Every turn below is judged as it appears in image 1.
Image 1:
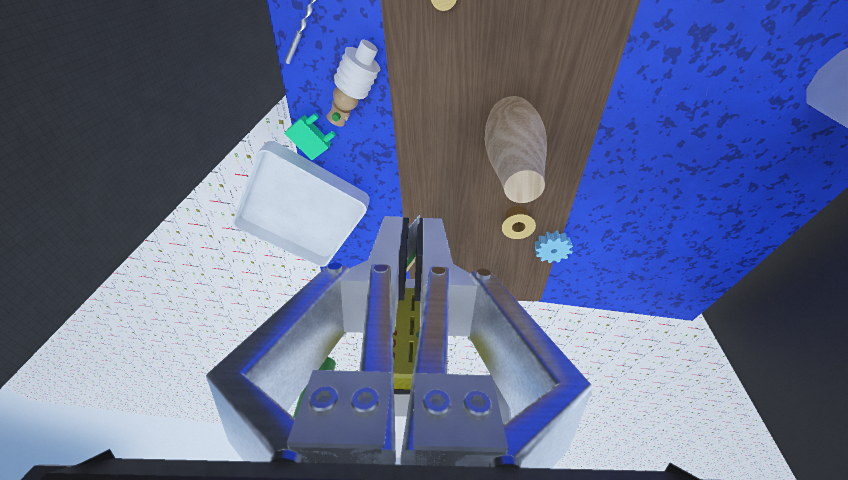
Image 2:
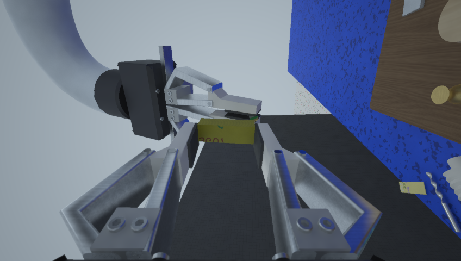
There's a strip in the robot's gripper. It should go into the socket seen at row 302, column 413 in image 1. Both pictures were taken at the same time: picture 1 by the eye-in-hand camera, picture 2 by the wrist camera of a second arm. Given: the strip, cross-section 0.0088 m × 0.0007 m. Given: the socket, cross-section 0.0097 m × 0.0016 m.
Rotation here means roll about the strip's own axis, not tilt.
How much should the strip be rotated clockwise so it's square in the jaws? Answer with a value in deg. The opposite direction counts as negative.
-28
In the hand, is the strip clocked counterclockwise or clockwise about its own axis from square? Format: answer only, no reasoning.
clockwise
